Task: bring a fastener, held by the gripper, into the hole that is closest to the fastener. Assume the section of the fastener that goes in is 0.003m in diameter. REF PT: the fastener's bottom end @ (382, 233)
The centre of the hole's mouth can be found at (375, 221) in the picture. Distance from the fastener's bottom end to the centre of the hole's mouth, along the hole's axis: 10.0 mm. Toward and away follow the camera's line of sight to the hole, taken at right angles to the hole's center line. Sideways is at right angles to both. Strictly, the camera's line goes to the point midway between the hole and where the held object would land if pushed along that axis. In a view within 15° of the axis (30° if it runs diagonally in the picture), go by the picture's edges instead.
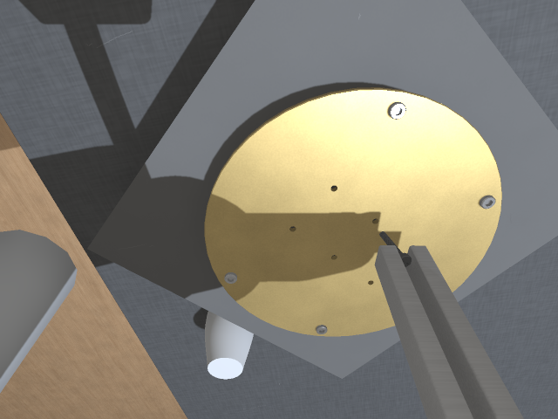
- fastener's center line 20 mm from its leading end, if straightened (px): (396, 261)
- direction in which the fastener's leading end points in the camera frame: [-0.11, -0.41, 0.90]
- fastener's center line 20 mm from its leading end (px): (401, 257)
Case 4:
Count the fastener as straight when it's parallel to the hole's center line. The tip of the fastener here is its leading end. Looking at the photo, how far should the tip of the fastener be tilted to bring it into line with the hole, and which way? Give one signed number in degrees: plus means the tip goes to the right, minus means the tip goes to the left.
7°
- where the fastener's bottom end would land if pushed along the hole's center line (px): (376, 222)
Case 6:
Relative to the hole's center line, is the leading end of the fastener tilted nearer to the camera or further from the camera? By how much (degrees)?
further, 3 degrees
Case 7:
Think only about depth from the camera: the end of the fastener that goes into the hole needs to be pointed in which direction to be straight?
Toward the camera
